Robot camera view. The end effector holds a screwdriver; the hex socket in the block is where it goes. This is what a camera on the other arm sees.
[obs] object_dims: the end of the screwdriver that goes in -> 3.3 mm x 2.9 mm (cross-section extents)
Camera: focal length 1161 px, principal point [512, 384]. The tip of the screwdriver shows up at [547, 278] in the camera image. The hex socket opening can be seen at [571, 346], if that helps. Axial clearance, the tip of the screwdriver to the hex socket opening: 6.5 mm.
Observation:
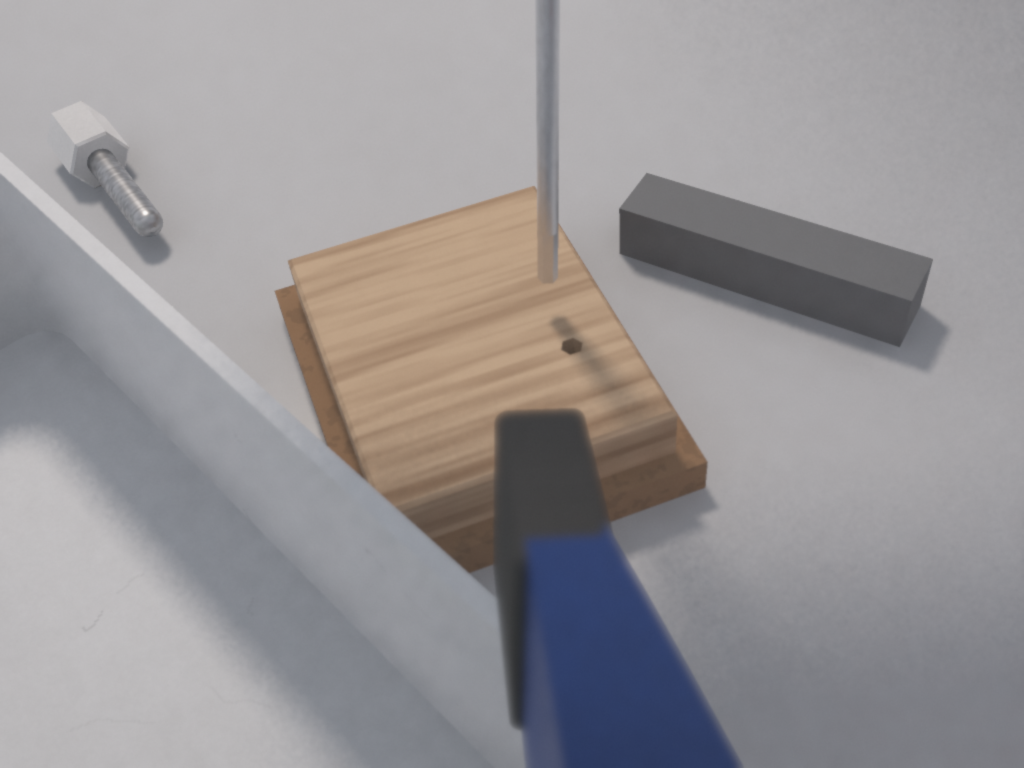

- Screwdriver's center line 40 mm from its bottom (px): [547, 55]
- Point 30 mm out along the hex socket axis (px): [563, 202]
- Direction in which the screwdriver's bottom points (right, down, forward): [0.02, 0.70, 0.72]
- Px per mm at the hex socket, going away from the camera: 4.6
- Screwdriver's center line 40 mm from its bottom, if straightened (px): [532, 65]
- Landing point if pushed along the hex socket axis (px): [549, 306]
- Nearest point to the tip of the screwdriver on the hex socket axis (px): [570, 318]

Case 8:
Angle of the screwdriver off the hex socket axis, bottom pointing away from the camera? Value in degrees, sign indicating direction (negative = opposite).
-3

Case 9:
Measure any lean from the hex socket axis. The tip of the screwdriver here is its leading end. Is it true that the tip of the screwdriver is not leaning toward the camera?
No

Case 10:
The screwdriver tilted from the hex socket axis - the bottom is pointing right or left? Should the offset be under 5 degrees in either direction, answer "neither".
neither

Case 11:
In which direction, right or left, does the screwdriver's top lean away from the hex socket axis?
Right

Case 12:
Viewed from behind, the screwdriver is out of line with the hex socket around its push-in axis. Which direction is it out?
Clockwise

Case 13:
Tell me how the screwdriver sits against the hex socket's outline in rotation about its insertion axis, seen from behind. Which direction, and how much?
Clockwise, 20 degrees

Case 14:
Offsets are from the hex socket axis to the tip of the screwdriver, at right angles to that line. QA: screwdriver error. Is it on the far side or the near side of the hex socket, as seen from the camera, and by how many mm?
Far side, 9 mm
